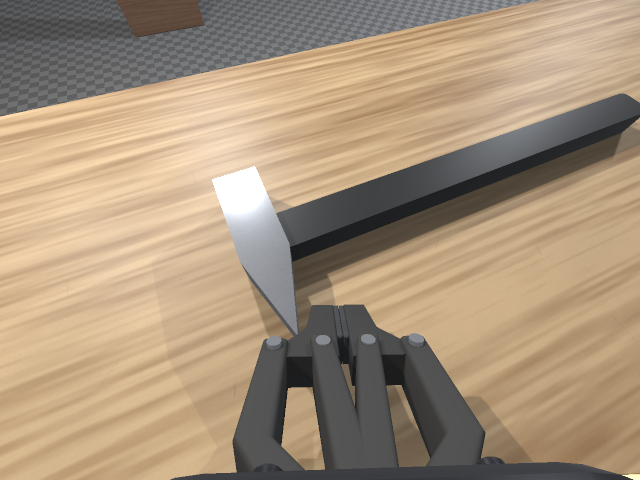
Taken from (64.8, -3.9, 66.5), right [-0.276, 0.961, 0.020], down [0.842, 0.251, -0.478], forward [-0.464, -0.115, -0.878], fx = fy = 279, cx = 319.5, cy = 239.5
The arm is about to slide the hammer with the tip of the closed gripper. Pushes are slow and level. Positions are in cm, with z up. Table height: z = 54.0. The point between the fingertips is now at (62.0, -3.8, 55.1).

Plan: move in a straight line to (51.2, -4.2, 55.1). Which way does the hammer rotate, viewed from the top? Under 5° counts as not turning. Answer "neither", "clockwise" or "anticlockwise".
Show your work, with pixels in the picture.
The push goes from (337, 317) to (376, 136).
In the picture, it goes mostly up.
The center of mass is at (301, 224).
The push's line passes right of the center of mass.
Pushing up, right of the center of mass, turns it counterclockwise.
Answer: anticlockwise

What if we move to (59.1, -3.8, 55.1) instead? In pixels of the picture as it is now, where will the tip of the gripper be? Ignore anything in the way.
(353, 256)
